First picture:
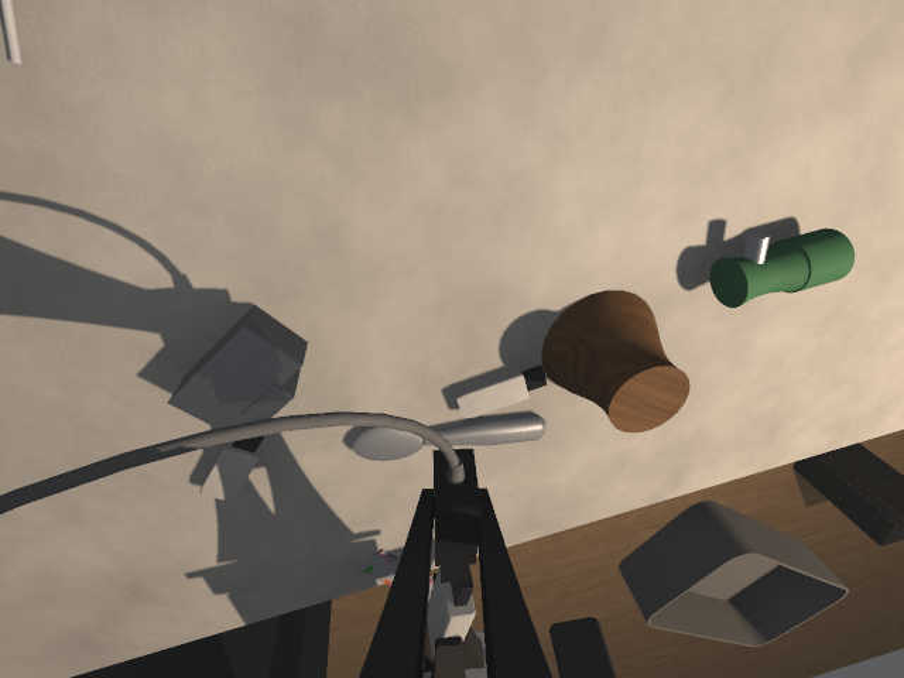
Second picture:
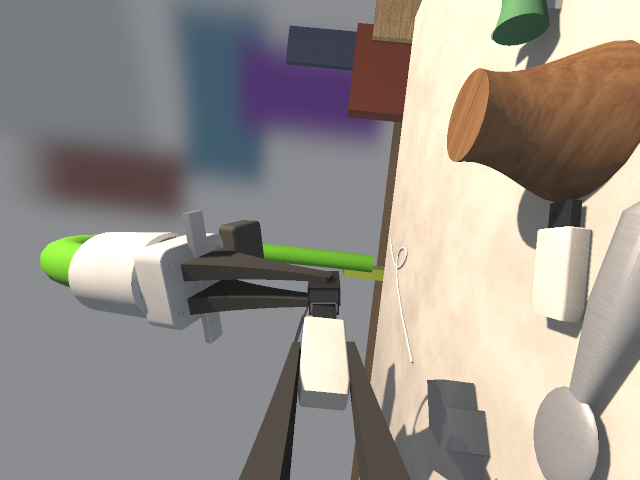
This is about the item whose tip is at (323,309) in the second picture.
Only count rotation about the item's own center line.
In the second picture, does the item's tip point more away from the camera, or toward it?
Away

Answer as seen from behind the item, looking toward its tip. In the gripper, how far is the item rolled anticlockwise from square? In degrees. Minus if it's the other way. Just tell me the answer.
-7
